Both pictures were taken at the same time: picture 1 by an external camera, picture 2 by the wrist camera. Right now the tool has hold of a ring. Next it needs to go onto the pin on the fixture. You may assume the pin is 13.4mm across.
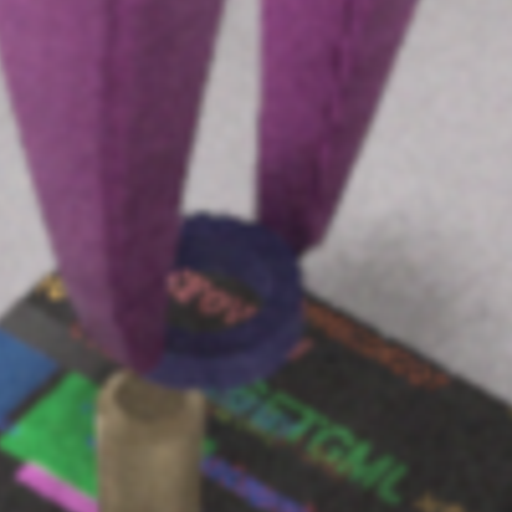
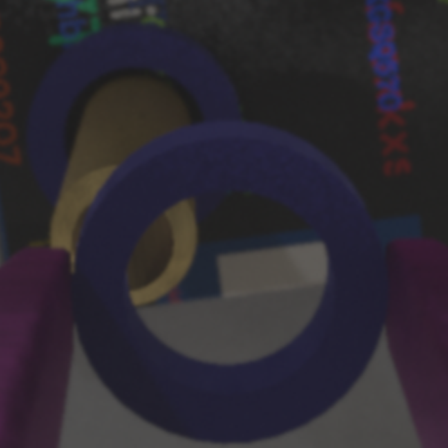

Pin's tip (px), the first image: [150, 395]
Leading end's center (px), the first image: [202, 319]
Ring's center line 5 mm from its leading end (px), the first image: [203, 292]
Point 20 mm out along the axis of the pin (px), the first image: [151, 286]
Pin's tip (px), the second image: [122, 242]
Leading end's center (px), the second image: [226, 268]
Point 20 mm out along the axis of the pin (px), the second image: [113, 317]
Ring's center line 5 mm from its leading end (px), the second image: [228, 286]
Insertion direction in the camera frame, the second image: [0.00, -0.14, 0.99]
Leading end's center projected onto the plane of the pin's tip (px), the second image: [223, 243]
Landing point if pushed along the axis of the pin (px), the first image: [201, 359]
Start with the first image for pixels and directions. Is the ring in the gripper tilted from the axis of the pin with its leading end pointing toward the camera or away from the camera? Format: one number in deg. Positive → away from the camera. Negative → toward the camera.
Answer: 0
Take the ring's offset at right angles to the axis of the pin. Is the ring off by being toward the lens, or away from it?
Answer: Away from the lens, 6.4 mm.
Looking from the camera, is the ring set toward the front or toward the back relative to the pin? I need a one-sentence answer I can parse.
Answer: It is set toward the back.
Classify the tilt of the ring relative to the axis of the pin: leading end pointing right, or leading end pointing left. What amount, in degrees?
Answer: 0°
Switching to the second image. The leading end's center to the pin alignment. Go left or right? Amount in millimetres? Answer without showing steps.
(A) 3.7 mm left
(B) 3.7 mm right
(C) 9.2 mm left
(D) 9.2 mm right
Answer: C
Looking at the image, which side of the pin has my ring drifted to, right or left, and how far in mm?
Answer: Right, 9.2 mm
